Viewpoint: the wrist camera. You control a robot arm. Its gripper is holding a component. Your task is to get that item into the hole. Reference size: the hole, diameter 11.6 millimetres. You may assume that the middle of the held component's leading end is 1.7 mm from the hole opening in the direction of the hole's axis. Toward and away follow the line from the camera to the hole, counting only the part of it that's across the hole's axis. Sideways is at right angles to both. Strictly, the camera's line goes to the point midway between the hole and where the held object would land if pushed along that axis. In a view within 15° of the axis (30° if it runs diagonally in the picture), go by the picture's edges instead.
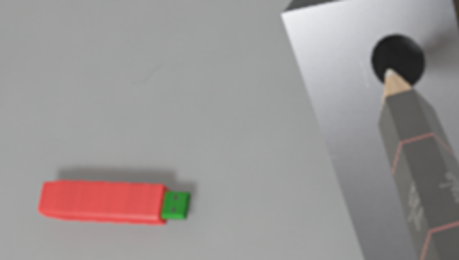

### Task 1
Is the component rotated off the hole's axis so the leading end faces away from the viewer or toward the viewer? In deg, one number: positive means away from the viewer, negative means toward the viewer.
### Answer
+5
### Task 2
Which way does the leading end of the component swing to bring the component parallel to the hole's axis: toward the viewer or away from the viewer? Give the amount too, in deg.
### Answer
5° toward
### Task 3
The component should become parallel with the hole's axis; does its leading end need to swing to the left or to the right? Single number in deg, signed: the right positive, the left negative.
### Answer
+11
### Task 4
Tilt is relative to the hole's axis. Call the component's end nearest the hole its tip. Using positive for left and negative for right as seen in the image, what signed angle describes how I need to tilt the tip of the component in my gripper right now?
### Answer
-11°
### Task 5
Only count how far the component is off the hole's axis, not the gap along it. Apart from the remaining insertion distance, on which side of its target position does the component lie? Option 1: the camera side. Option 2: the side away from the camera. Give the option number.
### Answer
2
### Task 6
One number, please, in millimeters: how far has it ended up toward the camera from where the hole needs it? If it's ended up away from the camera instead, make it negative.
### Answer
-2.1 mm
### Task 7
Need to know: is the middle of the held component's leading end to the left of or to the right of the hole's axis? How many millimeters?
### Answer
1.0 mm left
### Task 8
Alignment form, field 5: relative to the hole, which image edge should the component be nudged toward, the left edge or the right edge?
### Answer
Right edge
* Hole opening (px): (398, 62)
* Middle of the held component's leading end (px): (389, 72)
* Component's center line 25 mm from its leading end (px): (405, 114)
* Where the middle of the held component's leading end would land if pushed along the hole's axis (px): (390, 69)
